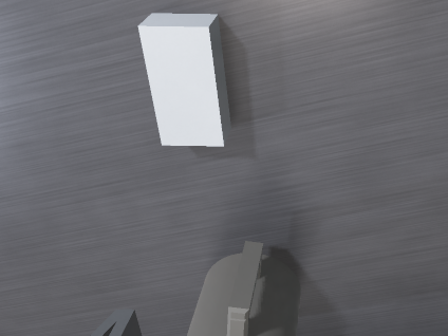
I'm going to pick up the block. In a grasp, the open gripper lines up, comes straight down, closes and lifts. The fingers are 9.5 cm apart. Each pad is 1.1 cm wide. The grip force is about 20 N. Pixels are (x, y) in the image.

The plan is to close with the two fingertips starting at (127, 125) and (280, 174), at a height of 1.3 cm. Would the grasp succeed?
No.
